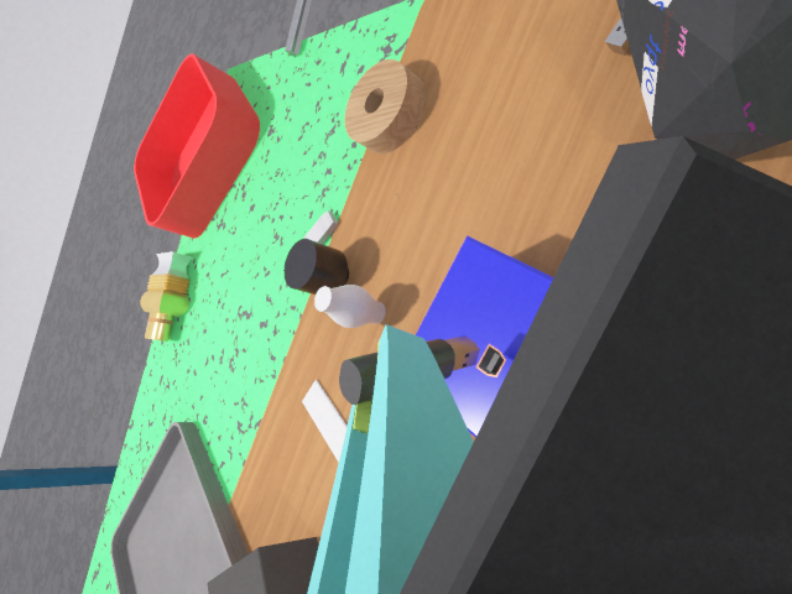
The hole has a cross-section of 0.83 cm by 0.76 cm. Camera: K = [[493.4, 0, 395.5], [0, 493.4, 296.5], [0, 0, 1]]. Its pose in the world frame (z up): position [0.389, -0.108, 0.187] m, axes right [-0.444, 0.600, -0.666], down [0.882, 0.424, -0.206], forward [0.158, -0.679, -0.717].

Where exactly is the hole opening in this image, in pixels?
(491, 362)
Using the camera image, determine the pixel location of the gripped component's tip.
(470, 351)
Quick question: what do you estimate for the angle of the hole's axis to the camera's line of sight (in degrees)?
32
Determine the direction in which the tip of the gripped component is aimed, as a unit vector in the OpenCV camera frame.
[0.78, -0.11, 0.61]
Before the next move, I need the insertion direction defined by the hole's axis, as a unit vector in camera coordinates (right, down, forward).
[0.67, 0.21, 0.72]
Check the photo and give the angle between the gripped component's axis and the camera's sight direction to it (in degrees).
45
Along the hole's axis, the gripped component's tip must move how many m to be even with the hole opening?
0.0141 m
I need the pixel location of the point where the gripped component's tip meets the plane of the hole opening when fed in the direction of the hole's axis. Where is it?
(493, 356)
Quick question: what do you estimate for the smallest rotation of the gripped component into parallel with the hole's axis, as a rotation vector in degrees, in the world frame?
[0, -20, 0]
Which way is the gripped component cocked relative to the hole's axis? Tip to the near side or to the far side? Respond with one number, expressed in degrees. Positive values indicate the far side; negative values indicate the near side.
-8
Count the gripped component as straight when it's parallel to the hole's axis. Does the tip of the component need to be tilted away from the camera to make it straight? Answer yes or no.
yes
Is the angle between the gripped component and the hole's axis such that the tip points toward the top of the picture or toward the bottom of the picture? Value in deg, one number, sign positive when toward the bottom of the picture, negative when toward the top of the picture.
-19
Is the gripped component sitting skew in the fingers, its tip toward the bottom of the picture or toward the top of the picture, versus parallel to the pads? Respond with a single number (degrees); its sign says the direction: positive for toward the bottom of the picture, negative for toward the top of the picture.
-15
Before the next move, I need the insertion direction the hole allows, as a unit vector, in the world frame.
[0.00, 0.00, -1.00]
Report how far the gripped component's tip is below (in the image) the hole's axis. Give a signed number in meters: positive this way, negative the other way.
-0.0019
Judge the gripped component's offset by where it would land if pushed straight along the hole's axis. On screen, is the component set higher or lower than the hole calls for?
higher
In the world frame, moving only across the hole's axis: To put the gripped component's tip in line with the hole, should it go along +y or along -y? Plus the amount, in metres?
0.0005 m +y
